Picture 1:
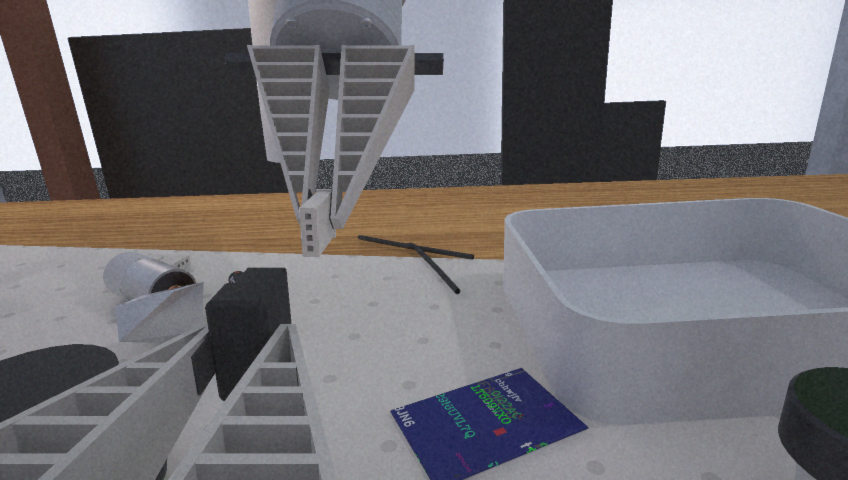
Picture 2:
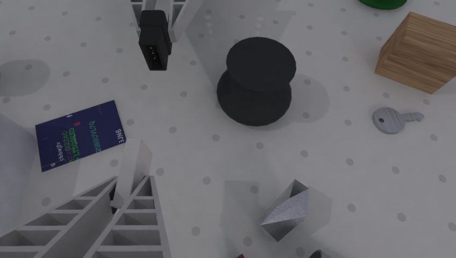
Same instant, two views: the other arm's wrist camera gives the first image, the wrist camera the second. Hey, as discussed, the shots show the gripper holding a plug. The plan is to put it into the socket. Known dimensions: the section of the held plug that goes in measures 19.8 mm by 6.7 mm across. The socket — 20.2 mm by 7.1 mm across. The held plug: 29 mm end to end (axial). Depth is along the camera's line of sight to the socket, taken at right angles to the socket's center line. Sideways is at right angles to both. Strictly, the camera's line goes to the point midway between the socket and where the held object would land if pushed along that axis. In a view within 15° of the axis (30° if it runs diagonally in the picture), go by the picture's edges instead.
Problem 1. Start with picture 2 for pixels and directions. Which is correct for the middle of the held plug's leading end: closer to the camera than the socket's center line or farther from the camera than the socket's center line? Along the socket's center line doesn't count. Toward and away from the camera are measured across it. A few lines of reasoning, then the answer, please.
Picture 2: leading end at (140, 145), socket at (153, 57)
Picture 1: leading end at (309, 232), socket at (271, 307)
Let g be the gap along the axis, d the offset away from picture 2's camera, and s the offset to the right in picture 2
s ≈ 0.1 mm
In picture 2 it looks 40.7 mm out along the axis: 0.77 g + 0.63 d = 40.7
In picture 1 it looks 30.4 mm out along the axis: 0.52 g - 0.52 d - 0.68 s = 30.4
Solving: g = 55.4 mm, d = -3.2 mm
=> closer
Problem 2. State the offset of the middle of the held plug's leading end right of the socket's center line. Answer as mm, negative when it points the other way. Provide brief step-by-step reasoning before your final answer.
Leading end at (140, 145), socket at (153, 57)
Gap along the axis ≈ 55.3 mm
Pushed straight in, it lands at (154, 54)
Its miss has a component of 0.3 px right
Scale that way ≈ 1.85 px/mm
Offset = 0.3 / 1.85 = 0.2 mm
=> 0.2
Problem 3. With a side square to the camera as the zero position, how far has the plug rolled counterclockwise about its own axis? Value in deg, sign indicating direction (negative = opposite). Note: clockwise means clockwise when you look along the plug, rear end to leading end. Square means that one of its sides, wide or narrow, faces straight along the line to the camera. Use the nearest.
20
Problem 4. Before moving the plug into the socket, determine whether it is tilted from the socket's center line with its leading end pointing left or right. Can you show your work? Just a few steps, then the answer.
Leading end at (140, 145)
20 mm back along its center line: (132, 188)
If it were straight, that would be at (134, 188)
The difference has a component of 1.9 px left
At about 2.42 px/mm, that's 1.9 / 2.42 = 0.8 mm
Its rear end leans asin(0.8 / 20) = 2° that way, so its leading end points right
=> right
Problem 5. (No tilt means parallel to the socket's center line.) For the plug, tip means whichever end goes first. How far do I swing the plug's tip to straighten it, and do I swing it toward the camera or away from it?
2°, away from the camera
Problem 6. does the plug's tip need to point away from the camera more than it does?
yes
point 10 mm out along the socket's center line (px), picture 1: (281, 291)
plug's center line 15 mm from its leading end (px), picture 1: (318, 221)
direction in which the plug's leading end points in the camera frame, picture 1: [-0.05, 0.30, -0.95]
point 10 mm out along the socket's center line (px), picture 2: (151, 72)
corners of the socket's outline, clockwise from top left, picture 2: (142, 45), (155, 45), (163, 69), (151, 69)
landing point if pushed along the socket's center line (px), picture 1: (265, 296)
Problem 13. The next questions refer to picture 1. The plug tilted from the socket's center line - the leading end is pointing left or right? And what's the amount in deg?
3° left
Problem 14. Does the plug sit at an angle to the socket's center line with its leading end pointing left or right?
left
